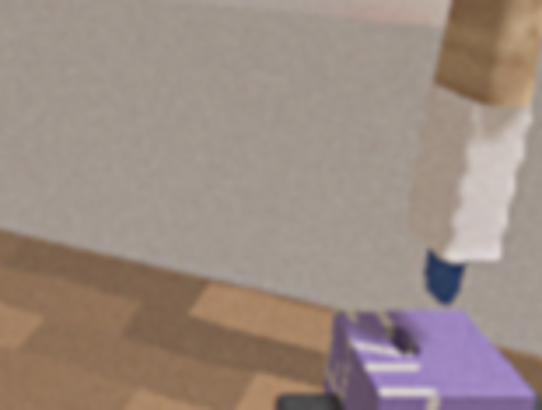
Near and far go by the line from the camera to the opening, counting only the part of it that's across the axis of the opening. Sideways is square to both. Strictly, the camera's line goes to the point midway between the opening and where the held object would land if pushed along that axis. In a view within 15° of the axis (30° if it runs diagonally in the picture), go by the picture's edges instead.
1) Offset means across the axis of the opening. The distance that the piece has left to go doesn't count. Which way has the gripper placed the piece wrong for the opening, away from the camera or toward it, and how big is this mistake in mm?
Away from the camera, 1 mm.

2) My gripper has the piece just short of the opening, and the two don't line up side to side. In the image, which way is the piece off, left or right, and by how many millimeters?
Right, 3 mm

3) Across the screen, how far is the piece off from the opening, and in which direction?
3 mm to the right

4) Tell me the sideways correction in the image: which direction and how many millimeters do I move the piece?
Left, 3 mm
